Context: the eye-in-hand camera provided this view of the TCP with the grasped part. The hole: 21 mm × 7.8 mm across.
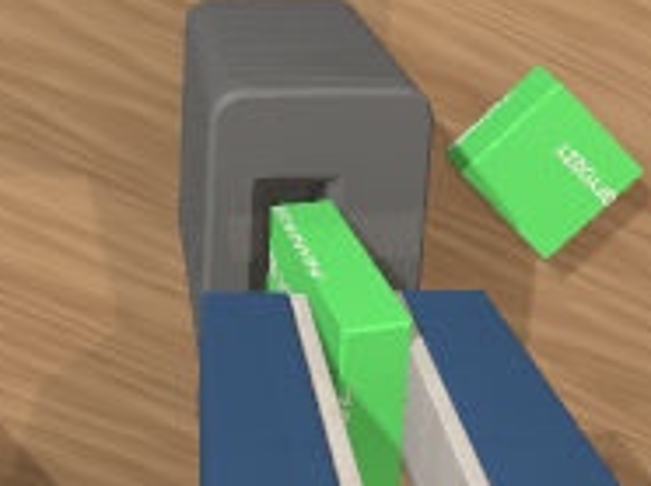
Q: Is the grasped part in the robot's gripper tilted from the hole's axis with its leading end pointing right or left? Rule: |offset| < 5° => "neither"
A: left
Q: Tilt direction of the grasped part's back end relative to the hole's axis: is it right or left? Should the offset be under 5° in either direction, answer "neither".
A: right
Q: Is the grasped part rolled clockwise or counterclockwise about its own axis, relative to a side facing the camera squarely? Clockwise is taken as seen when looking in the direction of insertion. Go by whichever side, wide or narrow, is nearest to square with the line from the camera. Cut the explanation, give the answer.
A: clockwise
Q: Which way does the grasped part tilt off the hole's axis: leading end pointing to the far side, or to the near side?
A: near side
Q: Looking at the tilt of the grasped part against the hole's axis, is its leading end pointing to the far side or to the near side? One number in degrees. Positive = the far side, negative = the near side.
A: -2.8
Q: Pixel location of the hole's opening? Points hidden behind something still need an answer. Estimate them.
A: (294, 269)
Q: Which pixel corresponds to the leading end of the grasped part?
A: (296, 280)
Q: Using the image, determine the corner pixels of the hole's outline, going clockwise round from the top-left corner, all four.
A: (265, 189), (331, 188), (321, 347), (258, 349)
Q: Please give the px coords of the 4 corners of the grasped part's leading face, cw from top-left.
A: (271, 204), (329, 199), (319, 353), (263, 361)
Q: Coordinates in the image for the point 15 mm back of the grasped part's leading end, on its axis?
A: (346, 374)
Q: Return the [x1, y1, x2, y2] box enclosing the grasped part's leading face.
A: [263, 199, 329, 361]
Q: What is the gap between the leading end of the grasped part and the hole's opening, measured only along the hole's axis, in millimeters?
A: 2
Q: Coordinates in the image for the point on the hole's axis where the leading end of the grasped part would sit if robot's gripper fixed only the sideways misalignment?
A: (297, 279)
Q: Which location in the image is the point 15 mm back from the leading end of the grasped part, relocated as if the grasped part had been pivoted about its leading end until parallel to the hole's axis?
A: (327, 375)
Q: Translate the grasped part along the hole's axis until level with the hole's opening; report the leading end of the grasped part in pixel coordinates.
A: (292, 271)
